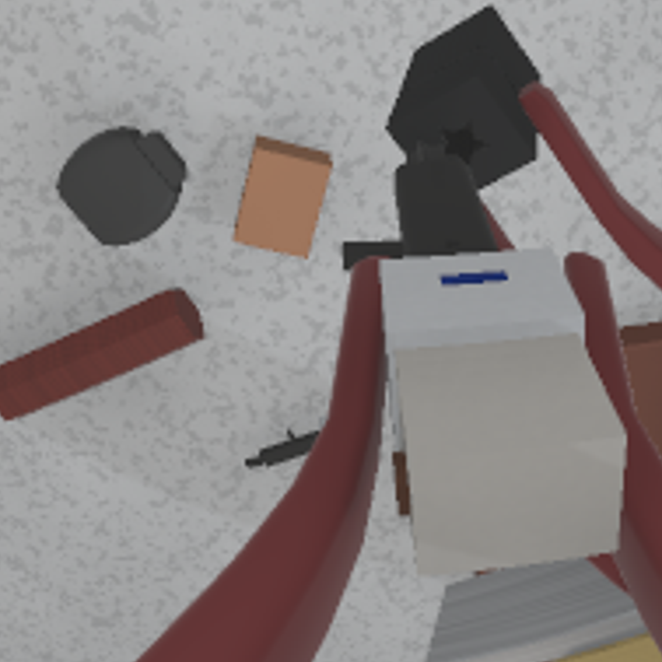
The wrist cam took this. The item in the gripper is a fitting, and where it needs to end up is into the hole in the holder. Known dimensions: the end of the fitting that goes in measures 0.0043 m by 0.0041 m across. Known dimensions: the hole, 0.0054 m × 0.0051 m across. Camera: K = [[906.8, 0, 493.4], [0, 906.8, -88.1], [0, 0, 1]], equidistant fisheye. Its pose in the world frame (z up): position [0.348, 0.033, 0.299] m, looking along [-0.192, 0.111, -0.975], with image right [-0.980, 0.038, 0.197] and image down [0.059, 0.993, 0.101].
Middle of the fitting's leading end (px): (425, 155)
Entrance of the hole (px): (461, 144)
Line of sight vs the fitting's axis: 22 deg
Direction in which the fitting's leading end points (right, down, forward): [-0.16, -0.10, 0.98]

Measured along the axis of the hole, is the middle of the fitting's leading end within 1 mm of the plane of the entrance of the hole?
Yes
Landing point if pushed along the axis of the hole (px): (426, 152)

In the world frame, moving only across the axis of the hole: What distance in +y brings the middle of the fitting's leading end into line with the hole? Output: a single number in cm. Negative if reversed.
-0.1

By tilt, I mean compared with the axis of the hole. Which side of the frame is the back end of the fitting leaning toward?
Right

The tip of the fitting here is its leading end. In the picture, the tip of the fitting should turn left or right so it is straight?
right

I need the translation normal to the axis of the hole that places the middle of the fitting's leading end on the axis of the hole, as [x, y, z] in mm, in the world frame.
[-3.7, -1.0, 1.1]

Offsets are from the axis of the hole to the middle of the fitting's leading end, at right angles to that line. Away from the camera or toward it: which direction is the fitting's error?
Away from the camera.

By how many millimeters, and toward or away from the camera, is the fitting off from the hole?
2 mm away from the camera.

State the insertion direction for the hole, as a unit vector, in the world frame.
[-0.26, -0.12, -0.96]

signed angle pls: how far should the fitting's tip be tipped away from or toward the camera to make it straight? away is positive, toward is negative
-10°

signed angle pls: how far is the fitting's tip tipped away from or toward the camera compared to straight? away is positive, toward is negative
+10°

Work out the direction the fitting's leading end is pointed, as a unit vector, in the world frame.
[-0.04, 0.00, -1.00]
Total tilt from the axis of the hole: 15 deg
